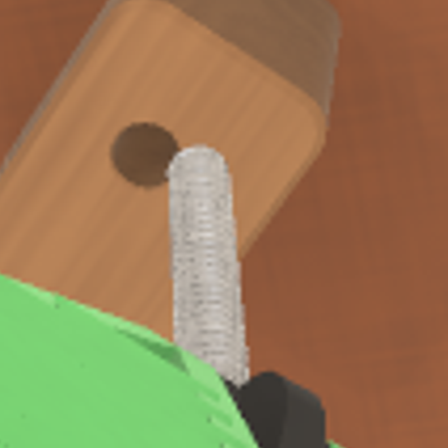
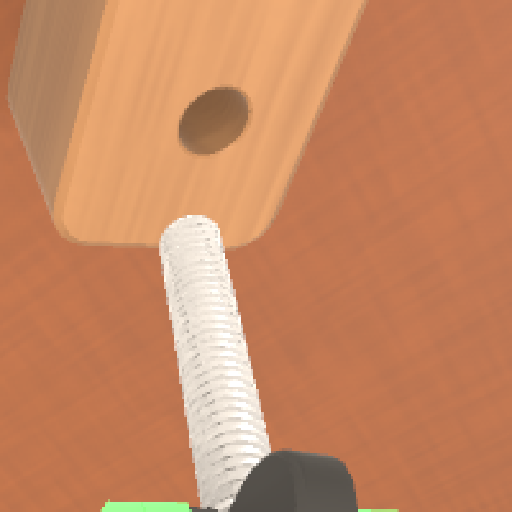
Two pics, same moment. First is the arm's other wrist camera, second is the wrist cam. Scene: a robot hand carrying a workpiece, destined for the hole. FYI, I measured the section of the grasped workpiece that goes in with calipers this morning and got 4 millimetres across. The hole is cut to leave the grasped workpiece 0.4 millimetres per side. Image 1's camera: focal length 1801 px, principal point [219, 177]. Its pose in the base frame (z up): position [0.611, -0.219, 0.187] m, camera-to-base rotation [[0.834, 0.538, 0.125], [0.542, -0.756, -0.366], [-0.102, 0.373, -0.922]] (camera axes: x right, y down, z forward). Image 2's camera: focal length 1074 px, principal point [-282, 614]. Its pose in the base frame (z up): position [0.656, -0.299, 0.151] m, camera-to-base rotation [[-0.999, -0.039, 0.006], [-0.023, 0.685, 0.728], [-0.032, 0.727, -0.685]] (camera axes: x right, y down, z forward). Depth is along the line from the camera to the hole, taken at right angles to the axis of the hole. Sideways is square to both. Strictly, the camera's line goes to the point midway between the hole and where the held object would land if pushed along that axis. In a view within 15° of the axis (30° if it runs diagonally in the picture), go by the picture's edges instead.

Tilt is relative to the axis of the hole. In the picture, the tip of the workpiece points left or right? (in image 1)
left
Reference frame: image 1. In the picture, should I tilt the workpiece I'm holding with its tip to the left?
No
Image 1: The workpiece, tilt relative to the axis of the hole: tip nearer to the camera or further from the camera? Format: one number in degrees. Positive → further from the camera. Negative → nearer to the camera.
-2
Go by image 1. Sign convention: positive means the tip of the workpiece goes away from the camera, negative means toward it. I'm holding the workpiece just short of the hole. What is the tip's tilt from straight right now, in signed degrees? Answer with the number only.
-2
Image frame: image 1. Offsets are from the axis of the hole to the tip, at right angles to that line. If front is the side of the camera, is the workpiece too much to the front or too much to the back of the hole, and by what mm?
Too much to the front, 4 mm.
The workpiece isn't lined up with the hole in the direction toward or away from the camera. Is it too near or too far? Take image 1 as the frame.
Too near
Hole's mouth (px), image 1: [145, 156]
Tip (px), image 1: [198, 171]
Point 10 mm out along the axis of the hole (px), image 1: [124, 212]
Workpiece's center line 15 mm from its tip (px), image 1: [206, 289]
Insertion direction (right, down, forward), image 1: [0.10, -0.37, 0.92]
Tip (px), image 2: [188, 239]
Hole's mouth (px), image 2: [214, 123]
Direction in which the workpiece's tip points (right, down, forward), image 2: [0.20, -0.71, 0.67]
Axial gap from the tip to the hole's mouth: 9 mm
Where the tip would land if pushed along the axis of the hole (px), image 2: [158, 184]
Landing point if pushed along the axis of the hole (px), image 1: [212, 125]
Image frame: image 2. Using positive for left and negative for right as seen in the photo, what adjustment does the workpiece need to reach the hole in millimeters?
-5 mm
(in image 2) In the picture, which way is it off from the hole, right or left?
left
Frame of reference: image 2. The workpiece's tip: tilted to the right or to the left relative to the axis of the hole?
Right
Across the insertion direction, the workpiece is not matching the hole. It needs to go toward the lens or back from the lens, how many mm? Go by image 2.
Toward the lens, 2 mm.
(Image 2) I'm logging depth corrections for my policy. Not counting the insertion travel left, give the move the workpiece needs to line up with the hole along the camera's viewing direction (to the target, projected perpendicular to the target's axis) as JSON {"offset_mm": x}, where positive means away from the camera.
{"offset_mm": -2}
